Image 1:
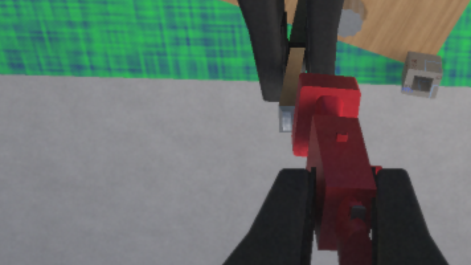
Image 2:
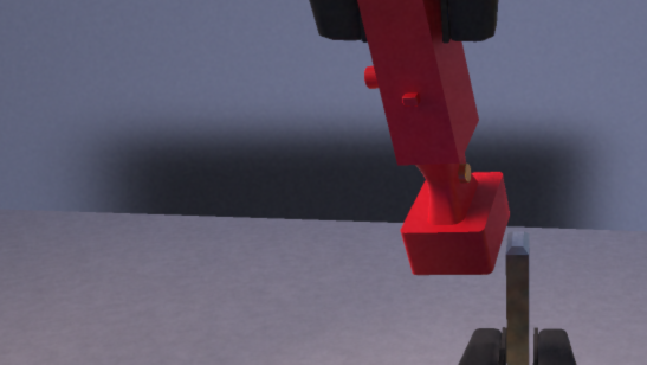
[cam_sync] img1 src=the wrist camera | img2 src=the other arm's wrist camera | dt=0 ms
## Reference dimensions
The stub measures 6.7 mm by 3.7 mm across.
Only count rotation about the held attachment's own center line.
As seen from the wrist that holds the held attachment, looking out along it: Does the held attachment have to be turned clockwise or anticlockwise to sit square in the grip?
anticlockwise
